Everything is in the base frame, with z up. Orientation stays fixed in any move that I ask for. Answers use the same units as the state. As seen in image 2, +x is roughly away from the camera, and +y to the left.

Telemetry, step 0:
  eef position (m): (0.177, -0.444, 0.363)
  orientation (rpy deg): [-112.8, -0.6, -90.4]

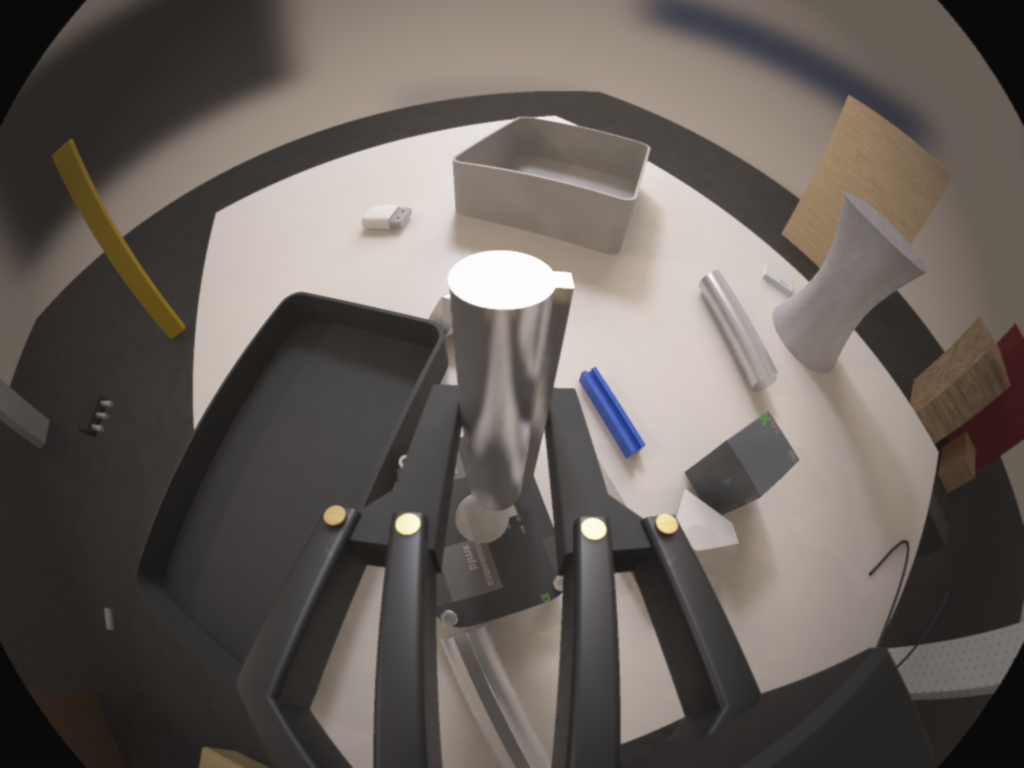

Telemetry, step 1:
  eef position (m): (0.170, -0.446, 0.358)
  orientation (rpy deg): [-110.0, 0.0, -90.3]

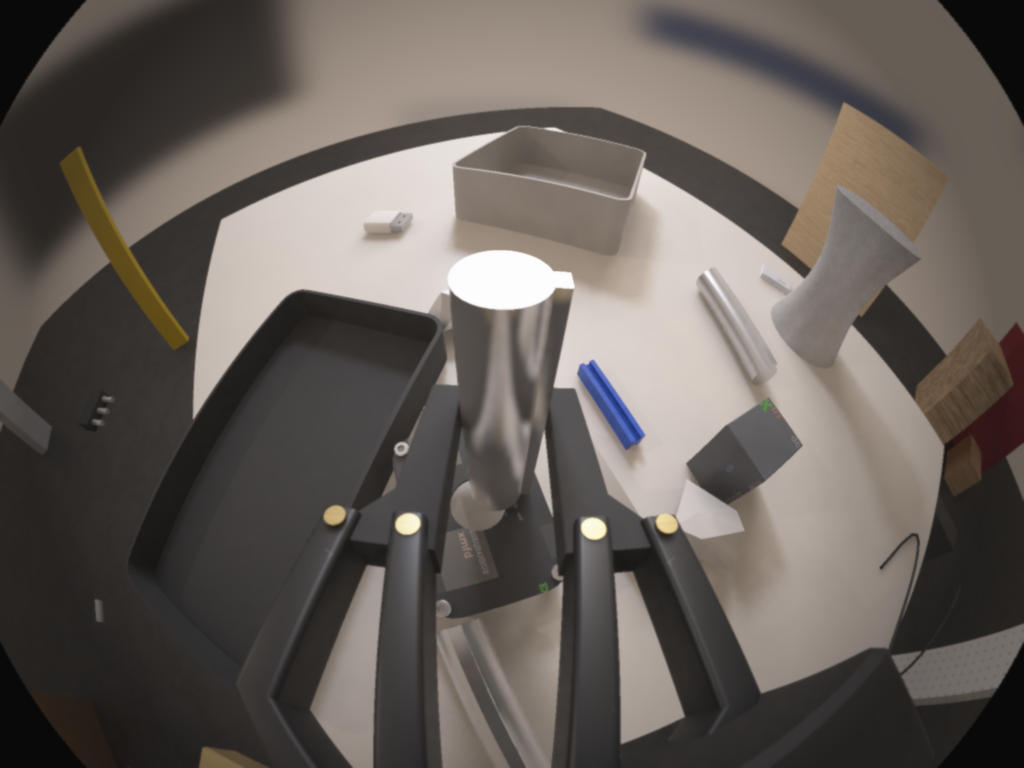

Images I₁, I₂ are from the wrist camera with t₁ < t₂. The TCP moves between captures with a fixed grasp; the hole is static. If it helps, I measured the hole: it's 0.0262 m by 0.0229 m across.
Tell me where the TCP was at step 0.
(0.177, -0.444, 0.363)
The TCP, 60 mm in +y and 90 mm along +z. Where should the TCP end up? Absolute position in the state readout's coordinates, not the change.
(0.170, -0.386, 0.448)
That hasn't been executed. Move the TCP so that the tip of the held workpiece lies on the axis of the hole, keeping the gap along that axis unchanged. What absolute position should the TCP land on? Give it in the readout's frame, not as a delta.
(0.164, -0.439, 0.358)
